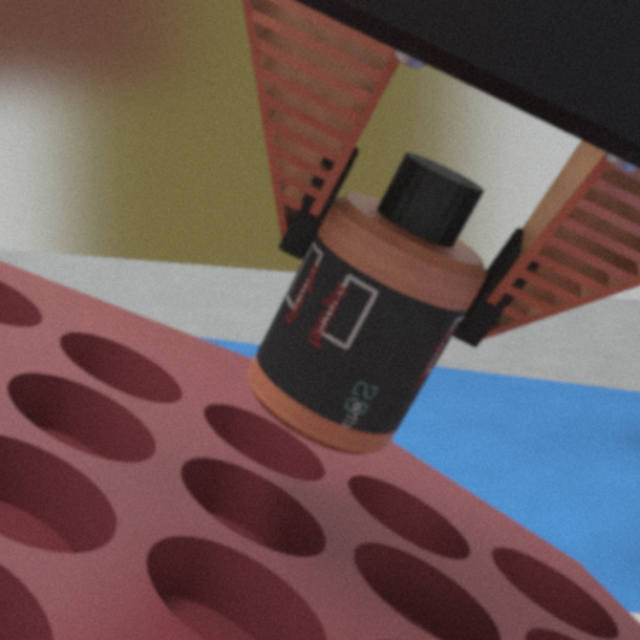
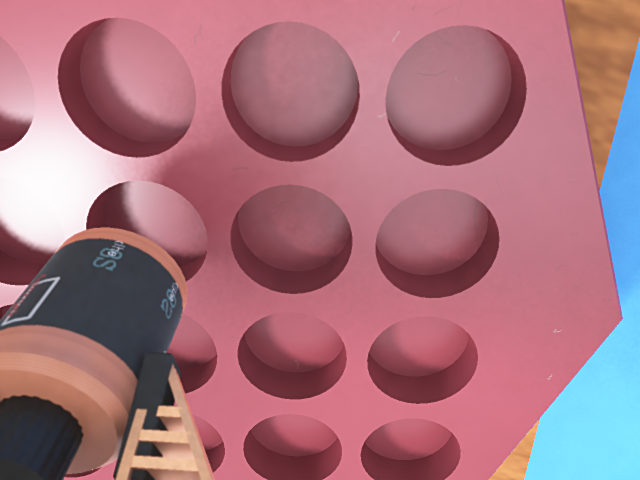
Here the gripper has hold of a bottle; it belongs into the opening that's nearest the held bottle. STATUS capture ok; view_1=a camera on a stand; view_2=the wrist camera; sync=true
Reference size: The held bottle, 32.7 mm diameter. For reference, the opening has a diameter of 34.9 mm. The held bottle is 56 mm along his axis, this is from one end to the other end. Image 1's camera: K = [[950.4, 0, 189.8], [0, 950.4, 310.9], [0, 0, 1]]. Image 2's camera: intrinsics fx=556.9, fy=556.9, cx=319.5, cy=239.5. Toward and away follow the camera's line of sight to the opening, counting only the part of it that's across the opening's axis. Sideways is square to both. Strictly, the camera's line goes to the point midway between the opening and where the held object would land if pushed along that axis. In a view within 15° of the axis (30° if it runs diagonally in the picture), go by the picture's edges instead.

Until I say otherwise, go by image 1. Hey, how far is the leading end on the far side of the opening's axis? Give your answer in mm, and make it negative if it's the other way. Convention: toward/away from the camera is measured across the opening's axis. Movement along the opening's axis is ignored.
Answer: +0.9
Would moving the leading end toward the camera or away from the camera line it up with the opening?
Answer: toward
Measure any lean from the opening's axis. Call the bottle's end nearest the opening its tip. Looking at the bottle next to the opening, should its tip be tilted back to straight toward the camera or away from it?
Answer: Its tip should be tilted back toward the camera.
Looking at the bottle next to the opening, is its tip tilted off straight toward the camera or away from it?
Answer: Its tip is tilted off away from the camera.
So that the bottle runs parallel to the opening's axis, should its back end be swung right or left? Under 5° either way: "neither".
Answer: neither
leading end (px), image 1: (314, 412)
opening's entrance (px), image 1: (253, 504)
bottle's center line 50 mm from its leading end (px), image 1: (430, 198)
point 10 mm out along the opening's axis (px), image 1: (275, 465)
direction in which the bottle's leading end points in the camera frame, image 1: [-0.40, 0.85, 0.34]
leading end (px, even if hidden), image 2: (123, 279)
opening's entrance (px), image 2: (147, 237)
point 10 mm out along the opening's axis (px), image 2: (135, 254)
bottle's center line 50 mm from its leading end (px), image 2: (20, 455)
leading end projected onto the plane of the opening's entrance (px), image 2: (153, 236)
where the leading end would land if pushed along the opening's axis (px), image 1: (261, 507)
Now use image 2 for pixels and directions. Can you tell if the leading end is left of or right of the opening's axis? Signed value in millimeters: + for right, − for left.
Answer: +1.1
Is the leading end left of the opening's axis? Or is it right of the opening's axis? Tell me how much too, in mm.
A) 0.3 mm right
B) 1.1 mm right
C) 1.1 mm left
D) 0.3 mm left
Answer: B
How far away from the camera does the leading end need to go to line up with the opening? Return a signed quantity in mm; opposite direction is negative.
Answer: +1.5
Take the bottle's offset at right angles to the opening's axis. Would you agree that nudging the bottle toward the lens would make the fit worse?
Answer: Yes
